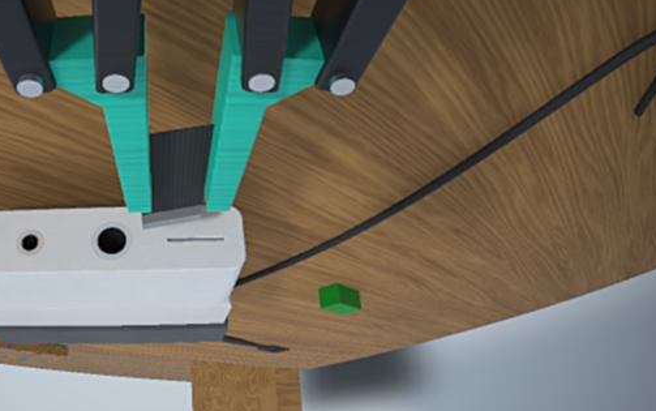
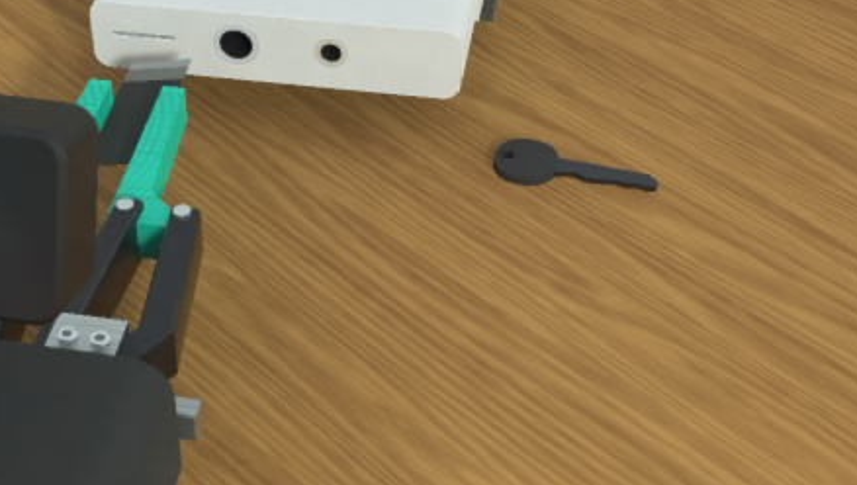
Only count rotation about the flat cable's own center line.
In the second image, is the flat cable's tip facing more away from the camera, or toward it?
away
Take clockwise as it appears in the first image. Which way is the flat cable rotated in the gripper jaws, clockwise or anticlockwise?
anticlockwise
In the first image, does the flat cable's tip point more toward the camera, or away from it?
away
